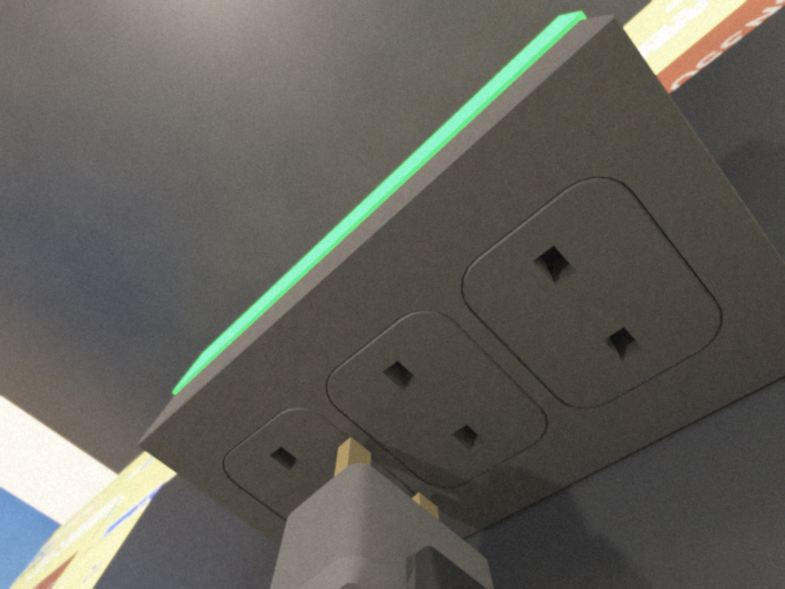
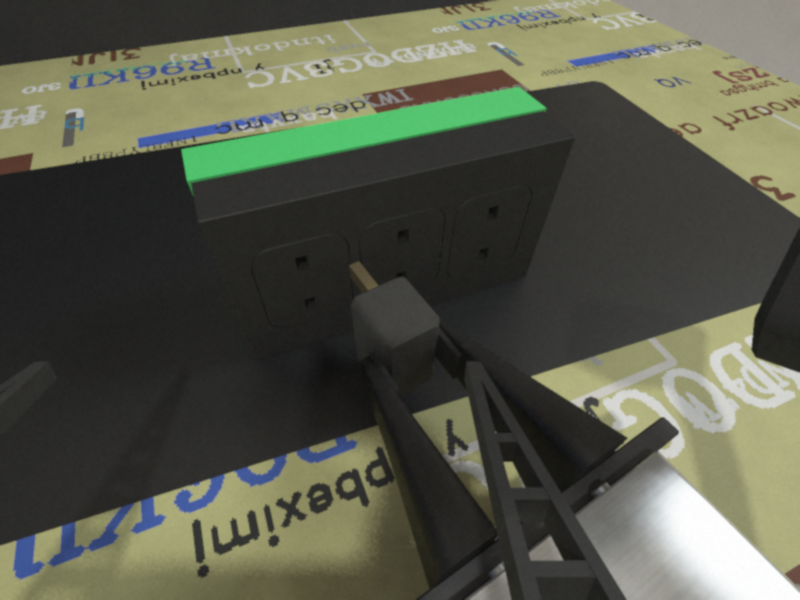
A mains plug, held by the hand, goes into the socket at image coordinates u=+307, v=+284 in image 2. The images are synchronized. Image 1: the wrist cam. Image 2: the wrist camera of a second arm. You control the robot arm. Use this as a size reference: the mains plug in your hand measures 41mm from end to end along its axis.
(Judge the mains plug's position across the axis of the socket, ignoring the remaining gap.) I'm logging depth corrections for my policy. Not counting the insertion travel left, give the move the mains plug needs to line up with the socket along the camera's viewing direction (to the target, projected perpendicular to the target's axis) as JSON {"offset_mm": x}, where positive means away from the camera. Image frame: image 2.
{"offset_mm": -9.7}

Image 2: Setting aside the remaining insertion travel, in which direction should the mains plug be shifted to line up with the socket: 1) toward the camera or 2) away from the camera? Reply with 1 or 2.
1

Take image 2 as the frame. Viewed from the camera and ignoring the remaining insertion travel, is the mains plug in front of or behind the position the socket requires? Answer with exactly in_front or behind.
behind

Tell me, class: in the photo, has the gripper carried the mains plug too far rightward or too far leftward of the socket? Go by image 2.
It has carried it too far rightward.

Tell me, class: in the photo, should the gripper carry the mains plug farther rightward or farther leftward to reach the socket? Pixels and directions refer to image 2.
It should carry it farther leftward.

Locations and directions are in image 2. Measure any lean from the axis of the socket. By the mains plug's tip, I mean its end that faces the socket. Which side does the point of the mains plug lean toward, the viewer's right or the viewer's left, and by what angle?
The viewer's left, 9°

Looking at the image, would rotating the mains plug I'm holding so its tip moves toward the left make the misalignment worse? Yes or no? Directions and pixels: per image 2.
Yes

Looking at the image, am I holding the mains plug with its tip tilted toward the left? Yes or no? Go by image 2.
Yes
